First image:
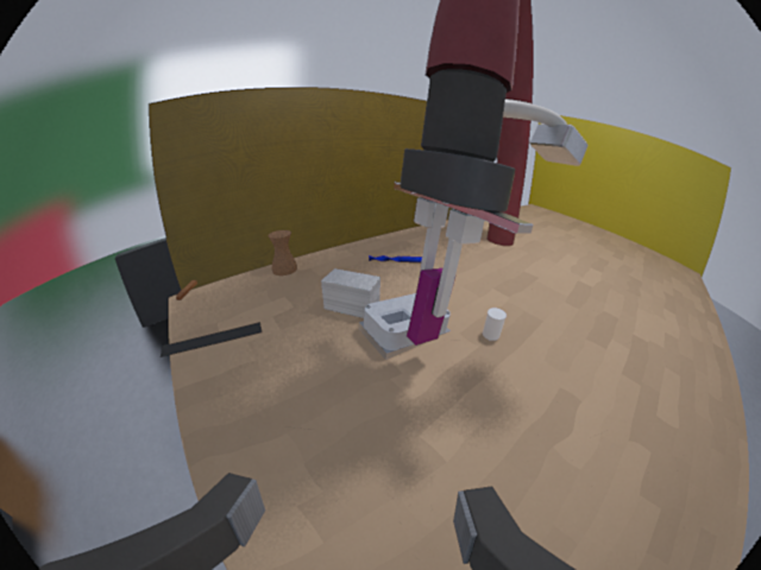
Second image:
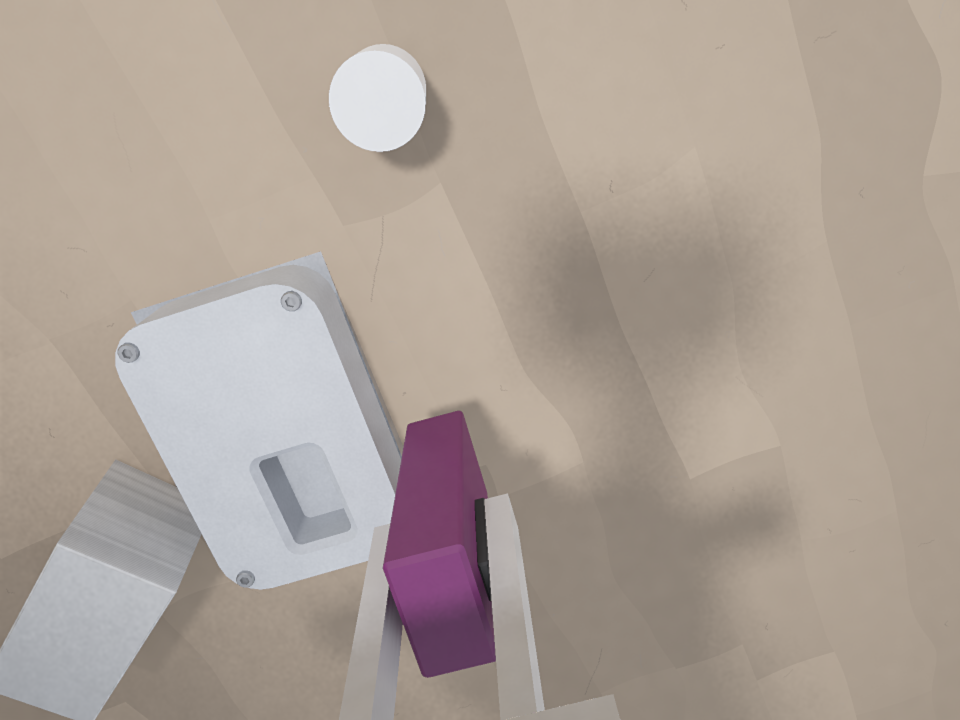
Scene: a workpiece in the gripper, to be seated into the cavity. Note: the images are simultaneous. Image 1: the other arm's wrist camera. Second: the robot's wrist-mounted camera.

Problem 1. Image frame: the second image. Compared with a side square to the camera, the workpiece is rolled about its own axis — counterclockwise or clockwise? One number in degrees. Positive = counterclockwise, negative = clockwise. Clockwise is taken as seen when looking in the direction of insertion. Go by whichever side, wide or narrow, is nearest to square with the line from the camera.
18
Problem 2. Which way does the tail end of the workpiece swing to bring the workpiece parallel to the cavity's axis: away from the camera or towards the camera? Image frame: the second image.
away
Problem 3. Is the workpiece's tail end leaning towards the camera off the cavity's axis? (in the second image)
yes
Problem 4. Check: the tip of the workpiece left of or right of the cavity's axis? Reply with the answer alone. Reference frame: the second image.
right
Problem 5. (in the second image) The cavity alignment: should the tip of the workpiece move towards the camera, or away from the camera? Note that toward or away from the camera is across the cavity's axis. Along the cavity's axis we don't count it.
away
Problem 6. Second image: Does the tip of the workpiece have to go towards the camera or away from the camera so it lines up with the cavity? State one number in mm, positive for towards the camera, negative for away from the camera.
-20.4
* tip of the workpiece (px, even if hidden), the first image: (422, 338)
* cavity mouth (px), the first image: (396, 315)
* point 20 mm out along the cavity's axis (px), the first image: (399, 298)
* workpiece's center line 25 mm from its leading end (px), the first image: (428, 314)
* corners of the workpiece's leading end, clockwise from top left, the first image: (406, 337), (428, 331), (437, 339), (415, 345)
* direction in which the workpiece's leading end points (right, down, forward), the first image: [-0.14, 0.89, 0.43]
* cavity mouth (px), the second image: (304, 500)
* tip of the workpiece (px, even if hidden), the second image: (447, 459)
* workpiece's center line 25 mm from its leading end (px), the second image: (446, 507)
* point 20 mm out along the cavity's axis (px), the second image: (288, 544)
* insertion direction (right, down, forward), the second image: [-0.03, -0.35, 0.94]
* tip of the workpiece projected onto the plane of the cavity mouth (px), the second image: (447, 458)
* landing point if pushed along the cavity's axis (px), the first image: (422, 338)
